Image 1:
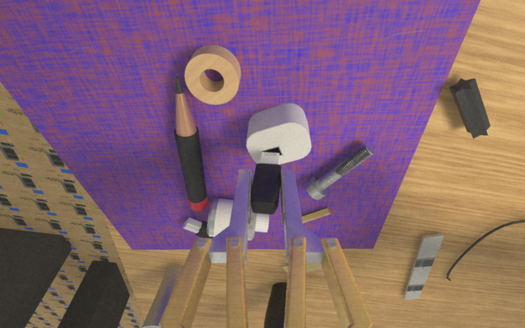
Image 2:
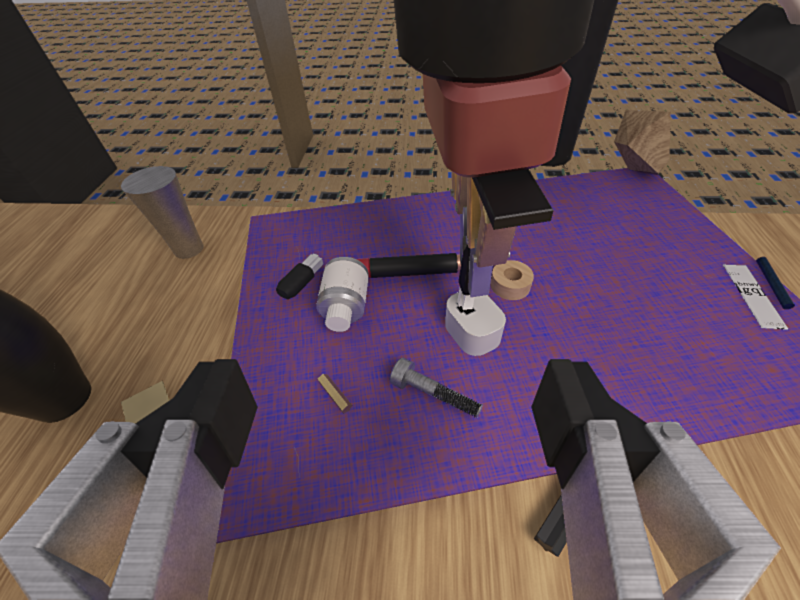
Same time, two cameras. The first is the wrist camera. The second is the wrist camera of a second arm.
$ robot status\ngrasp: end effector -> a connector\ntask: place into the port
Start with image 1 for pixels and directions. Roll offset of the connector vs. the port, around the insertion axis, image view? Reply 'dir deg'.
cw 21
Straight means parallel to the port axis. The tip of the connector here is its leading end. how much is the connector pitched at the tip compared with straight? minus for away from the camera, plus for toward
-4°
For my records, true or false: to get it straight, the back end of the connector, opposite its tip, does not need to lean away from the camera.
False
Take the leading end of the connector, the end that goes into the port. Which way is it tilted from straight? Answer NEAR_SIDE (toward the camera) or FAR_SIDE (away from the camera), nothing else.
FAR_SIDE
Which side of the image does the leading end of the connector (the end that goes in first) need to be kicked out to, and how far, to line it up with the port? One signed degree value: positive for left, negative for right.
4°
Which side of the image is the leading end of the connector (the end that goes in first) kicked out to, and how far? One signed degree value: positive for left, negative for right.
-4°
